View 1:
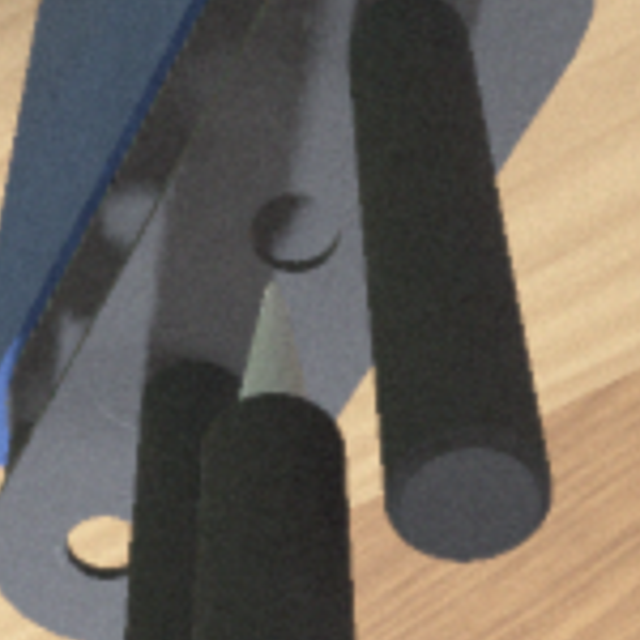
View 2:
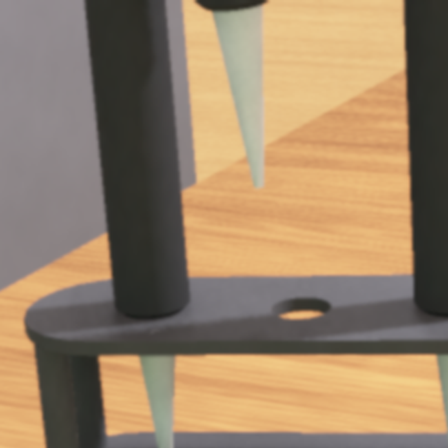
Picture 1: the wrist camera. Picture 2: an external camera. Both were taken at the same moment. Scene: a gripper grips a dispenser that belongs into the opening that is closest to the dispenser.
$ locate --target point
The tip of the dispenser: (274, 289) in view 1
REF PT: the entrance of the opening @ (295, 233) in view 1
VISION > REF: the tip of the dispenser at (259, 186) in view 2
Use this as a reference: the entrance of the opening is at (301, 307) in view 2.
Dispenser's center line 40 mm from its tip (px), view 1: (274, 552)
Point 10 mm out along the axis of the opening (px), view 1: (297, 288)
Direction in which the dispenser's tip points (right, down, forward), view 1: [0.00, -0.59, 0.81]
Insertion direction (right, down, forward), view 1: [-0.01, -0.64, 0.77]
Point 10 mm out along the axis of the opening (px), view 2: (297, 241)
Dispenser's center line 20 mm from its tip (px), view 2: (241, 45)
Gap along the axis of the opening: 19.7 mm
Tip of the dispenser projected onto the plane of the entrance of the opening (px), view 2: (267, 319)
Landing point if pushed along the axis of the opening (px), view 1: (272, 180)

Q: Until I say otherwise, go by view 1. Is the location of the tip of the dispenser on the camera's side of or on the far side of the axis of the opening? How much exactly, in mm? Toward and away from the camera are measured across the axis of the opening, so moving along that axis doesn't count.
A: Camera's side, 5.9 mm

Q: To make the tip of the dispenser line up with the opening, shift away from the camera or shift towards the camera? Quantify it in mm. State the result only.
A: Away, 5.9 mm

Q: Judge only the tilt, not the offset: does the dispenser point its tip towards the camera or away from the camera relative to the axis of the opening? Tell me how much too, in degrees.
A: Away, 3°

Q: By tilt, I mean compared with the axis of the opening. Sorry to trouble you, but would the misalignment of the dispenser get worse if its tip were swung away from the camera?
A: Yes

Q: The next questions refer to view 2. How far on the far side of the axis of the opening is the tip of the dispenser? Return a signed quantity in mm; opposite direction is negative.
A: -3.9
